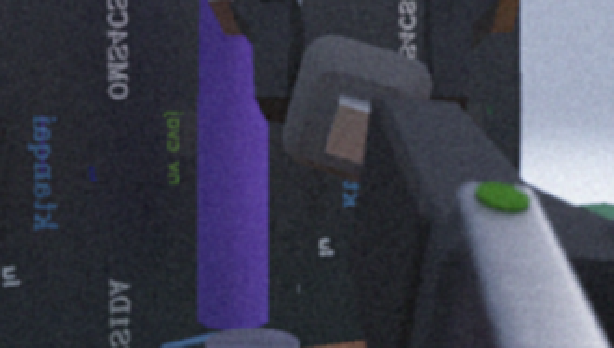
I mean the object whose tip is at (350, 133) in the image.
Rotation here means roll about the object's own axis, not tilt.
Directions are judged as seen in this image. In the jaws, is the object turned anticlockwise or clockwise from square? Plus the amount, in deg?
17° clockwise
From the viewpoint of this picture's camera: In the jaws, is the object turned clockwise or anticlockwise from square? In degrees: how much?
17° clockwise
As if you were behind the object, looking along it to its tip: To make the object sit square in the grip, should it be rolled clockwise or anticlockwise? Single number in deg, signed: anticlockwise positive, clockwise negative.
-17
